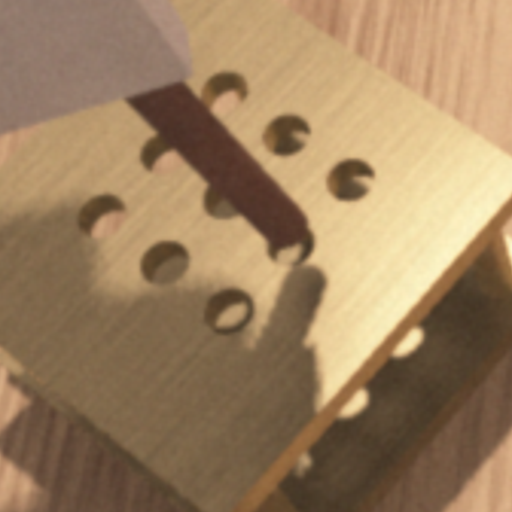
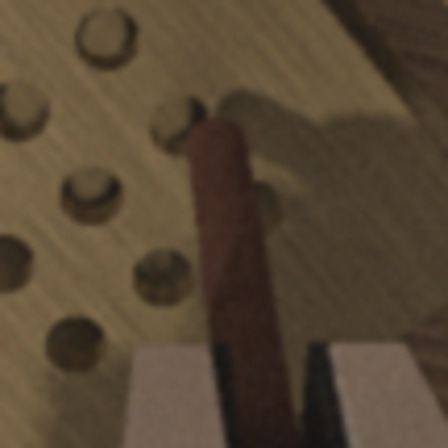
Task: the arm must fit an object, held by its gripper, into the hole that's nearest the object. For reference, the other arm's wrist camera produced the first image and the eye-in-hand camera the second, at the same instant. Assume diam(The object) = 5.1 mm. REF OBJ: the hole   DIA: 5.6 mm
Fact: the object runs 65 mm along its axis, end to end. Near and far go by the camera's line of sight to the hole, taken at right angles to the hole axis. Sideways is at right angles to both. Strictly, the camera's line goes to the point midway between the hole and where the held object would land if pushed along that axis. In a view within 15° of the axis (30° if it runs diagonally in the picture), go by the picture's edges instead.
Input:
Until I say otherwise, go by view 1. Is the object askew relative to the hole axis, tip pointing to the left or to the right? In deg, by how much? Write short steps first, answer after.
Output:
Tip at (286, 227)
20 mm back along its center line: (208, 146)
If it were straight, that would be at (234, 136)
The difference has a component of 28.2 px to the left
At about 10.51 px/mm, that's 28.2 / 10.51 = 2.7 mm
Its rear end leans asin(2.7 / 20) = 8° that way, so its tip points to the right
=> 8° right
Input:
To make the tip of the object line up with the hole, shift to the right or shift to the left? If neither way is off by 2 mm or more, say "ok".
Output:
ok
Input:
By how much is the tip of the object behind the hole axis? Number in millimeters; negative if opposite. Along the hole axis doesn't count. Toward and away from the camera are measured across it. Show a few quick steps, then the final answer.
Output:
View 1: tip at (286, 227), hole at (290, 244)
View 2: tip at (216, 144), hole at (181, 126)
Let g be the gap along the axis, d the offset away from view 1's camera, and s the offset to the right in view 1
s ≈ 0.5 mm
In view 1 it looks 1.8 mm out along the axis: 0.5 g + 0.87 d = 1.8
In view 2 it looks 2.7 mm across the axis (right is positive): -0.99 d - 0.17 s = 2.7
Solving: g = 8.5 mm, d = -2.8 mm
=> -2.8
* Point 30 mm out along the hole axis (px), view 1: (214, 110)
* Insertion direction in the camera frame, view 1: [0.05, 0.45, 0.89]
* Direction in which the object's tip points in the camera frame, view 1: [0.18, 0.40, 0.90]
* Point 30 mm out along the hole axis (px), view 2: (198, 258)
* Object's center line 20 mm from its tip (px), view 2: (235, 267)
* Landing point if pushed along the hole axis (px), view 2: (210, 111)
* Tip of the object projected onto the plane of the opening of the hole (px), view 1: (305, 261)
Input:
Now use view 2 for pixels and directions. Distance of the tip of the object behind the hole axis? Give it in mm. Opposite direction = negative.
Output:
-0.9
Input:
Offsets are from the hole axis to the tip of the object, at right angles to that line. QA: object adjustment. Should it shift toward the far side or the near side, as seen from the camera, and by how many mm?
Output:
Far side, 0.9 mm
